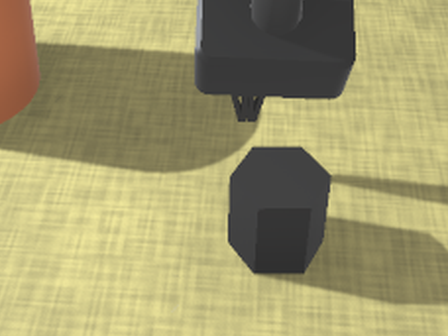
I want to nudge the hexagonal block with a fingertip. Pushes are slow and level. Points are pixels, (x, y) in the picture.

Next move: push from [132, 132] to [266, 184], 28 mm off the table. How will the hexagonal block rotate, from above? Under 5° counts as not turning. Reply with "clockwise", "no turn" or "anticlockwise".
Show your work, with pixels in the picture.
In the picture, it goes mostly right.
The center of mass is at [278, 209]. Projected to the push's height, it's at [279, 189].
The push's line passes through the center of mass.
Pushing right, through the center of mass, slides it with almost no turn.
Answer: no turn
